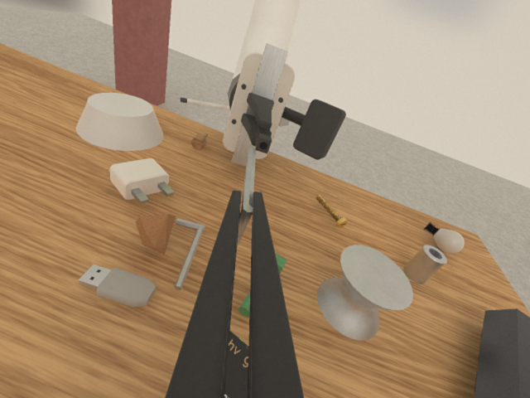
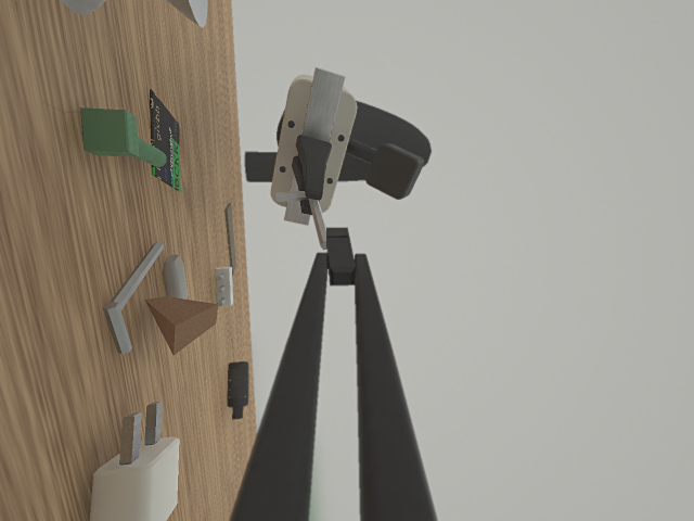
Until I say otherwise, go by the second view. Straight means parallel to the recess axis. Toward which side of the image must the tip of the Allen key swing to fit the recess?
Left
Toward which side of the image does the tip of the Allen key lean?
Right
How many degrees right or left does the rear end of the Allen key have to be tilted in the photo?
5.7° right.
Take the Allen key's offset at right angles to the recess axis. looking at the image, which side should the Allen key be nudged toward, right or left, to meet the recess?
right
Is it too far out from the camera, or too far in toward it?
Too far out from the camera, 5.6 mm.
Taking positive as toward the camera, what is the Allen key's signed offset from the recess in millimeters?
-5.6 mm
